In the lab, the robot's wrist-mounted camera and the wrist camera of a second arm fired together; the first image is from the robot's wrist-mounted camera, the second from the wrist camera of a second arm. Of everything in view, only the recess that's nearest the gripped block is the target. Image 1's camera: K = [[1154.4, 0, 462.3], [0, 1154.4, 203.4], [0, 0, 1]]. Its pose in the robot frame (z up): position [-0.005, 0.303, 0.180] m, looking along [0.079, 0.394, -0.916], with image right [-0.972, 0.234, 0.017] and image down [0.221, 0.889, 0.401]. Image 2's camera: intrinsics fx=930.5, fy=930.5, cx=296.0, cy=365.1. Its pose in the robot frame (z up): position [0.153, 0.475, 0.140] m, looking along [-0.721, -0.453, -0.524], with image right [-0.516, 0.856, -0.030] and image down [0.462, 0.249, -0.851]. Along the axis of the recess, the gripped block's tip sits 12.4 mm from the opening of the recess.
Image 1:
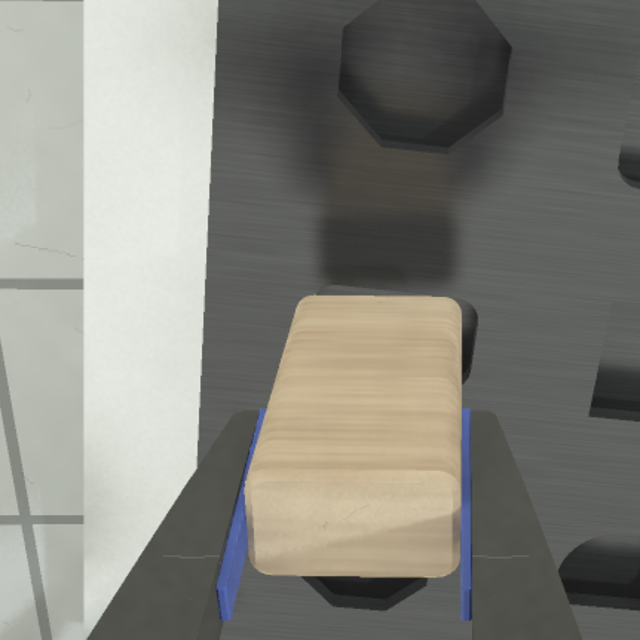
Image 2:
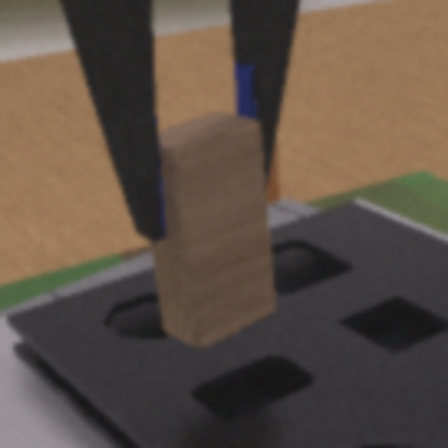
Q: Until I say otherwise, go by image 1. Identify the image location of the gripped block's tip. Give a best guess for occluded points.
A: [379, 337]
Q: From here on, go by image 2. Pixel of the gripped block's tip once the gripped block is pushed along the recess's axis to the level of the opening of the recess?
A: [225, 374]
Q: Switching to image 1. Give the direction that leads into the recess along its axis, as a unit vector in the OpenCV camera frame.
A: [-0.02, -0.40, 0.92]
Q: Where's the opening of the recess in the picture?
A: [391, 338]
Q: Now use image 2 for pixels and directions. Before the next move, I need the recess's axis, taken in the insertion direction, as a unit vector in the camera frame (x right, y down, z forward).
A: [0.03, 0.85, 0.52]
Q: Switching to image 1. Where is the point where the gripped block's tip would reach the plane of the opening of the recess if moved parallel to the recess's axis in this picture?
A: [384, 292]
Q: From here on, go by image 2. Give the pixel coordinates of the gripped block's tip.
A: [221, 322]
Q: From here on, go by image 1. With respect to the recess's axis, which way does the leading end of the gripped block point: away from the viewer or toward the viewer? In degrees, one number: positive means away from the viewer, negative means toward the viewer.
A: +2
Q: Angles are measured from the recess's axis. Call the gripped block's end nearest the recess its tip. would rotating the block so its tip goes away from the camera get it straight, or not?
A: no
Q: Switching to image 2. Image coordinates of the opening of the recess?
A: [253, 385]
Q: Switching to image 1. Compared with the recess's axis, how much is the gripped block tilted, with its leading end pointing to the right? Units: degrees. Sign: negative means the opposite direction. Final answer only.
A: +1
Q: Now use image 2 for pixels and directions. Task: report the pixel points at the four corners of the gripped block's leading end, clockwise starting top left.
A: [165, 332], [239, 296], [275, 312], [201, 350]
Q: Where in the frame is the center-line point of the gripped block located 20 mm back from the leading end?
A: [210, 230]
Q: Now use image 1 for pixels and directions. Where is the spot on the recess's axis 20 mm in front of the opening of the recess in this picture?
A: [385, 418]
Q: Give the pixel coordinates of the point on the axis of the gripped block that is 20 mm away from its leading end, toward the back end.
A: [368, 421]
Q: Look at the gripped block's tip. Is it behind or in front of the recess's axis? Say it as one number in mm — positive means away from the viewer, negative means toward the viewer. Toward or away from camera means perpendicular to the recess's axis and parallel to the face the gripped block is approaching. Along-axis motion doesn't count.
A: -7
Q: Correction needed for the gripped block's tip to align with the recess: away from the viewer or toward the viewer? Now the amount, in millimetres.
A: 7 mm away
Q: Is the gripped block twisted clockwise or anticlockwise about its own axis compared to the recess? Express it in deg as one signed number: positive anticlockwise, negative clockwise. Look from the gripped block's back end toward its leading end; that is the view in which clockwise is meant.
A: +7
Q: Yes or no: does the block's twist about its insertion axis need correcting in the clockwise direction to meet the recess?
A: Yes
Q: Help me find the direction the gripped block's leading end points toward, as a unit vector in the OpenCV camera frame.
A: [0.00, -0.37, 0.93]
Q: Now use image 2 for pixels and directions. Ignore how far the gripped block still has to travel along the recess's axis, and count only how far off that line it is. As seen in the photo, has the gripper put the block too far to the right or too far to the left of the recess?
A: It has put it too far to the left.
